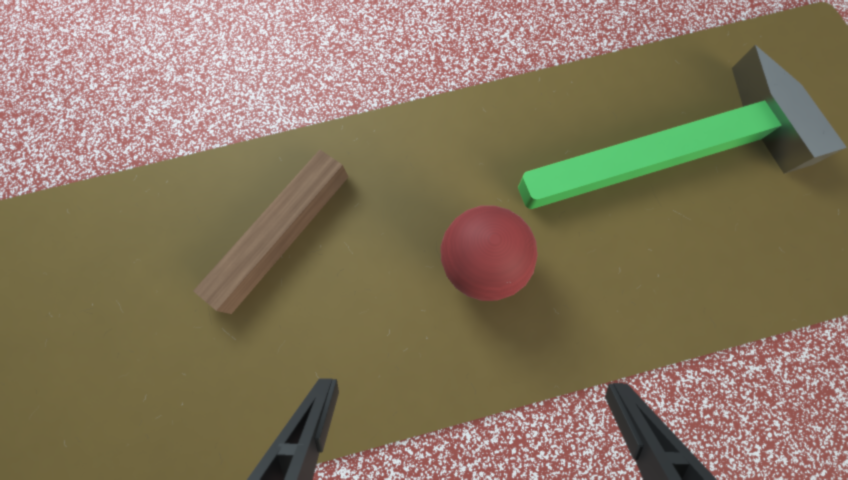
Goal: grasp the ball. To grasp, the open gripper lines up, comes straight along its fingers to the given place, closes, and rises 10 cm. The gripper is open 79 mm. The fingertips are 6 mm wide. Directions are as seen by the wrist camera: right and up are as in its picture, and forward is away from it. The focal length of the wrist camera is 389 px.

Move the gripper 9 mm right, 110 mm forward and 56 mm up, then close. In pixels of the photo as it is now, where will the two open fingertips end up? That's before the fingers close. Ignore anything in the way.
(394, 218) and (532, 218)

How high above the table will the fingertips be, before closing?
42 mm

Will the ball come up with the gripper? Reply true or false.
false

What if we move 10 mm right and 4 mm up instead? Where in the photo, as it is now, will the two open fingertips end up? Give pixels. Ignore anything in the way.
(372, 372) and (641, 377)
